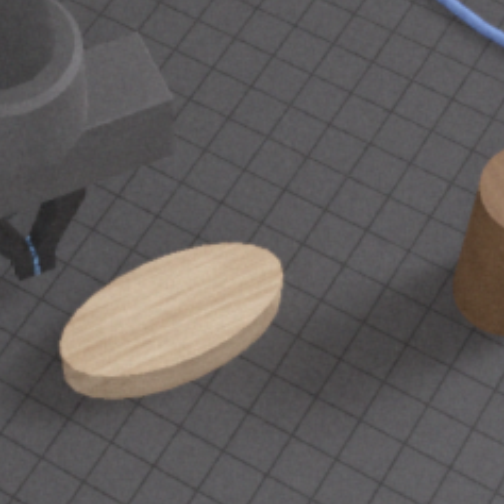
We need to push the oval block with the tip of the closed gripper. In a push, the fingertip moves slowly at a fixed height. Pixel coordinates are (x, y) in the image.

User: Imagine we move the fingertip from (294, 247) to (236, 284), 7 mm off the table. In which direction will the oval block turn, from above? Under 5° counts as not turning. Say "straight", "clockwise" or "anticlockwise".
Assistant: straight
